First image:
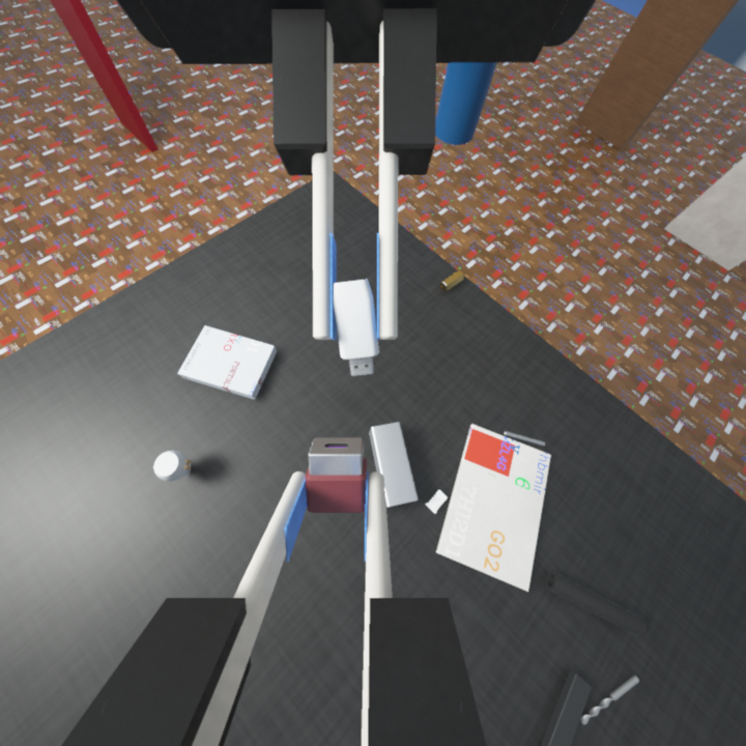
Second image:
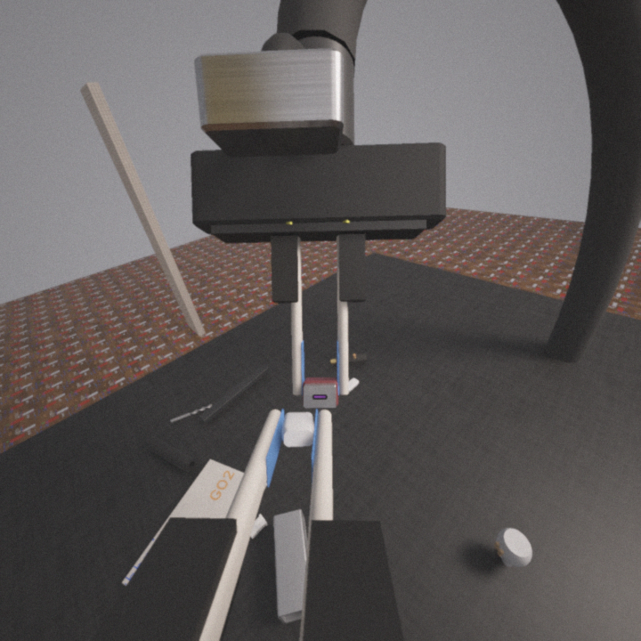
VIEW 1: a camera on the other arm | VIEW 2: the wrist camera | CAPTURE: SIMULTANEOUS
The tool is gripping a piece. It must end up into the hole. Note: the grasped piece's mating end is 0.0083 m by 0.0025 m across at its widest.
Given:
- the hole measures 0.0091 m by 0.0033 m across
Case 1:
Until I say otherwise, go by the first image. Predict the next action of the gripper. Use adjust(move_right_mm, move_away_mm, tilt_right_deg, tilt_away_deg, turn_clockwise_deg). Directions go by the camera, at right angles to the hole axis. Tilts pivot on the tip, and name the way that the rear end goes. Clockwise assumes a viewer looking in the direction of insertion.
adjust(-10.0, -2.8, 6, 0, -1)
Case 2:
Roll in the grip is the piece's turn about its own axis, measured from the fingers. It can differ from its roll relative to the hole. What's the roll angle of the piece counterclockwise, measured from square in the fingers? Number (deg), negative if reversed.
0
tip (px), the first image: [362, 374]
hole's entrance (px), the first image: [336, 445]
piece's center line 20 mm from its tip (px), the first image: [355, 318]
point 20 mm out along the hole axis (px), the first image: [334, 394]
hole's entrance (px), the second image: [319, 397]
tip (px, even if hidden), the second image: [298, 415]
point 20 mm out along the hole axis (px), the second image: [318, 405]
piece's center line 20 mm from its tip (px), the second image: [298, 428]
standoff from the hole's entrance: 26.3 mm
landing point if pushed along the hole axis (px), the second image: [303, 403]
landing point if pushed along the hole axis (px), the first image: [363, 441]
